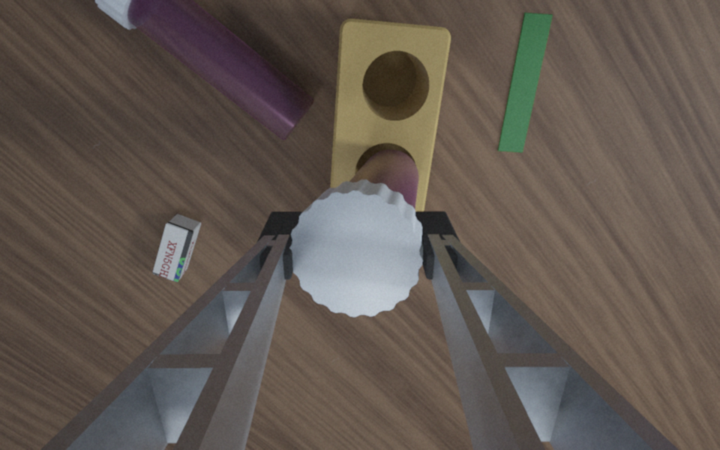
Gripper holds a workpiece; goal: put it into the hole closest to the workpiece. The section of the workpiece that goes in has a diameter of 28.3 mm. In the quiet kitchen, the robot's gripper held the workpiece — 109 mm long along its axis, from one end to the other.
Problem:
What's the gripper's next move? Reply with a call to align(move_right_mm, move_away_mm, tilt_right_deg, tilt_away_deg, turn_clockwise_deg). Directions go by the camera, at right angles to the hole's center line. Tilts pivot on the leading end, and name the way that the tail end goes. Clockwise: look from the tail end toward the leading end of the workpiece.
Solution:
align(-1.8, -1.8, 7, 8, 0)

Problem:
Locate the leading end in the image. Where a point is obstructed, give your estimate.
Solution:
(390, 177)

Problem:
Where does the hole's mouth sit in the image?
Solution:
(385, 173)

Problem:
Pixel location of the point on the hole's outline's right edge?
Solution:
(416, 166)

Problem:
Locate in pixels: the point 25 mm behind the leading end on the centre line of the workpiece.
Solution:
(385, 188)

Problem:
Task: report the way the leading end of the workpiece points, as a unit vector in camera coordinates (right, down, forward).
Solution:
[0.16, -0.30, 0.94]

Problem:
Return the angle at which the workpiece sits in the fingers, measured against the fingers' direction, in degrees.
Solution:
12

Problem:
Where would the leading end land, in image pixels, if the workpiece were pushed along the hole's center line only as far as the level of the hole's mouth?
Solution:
(390, 176)
